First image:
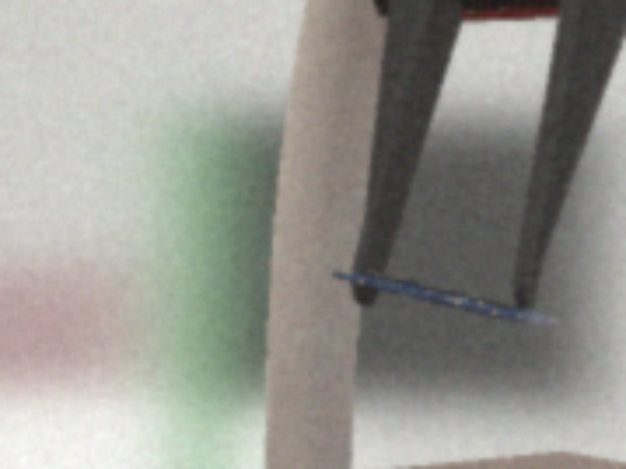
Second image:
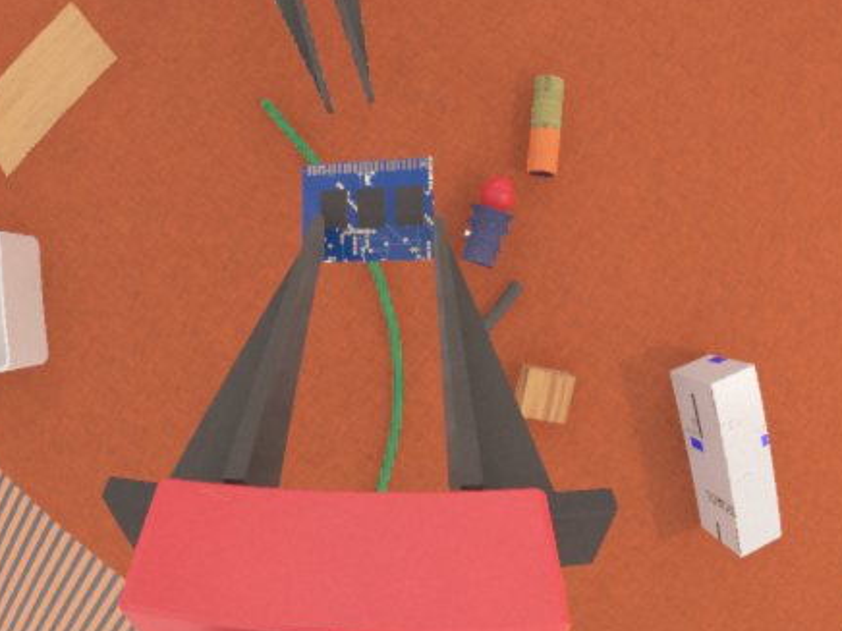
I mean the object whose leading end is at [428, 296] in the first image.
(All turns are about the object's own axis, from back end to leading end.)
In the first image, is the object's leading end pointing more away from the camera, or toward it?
Toward

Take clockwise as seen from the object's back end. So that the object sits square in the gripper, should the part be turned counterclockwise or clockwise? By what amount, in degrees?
12 degrees clockwise

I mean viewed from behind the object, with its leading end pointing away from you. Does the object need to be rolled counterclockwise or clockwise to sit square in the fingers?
Clockwise
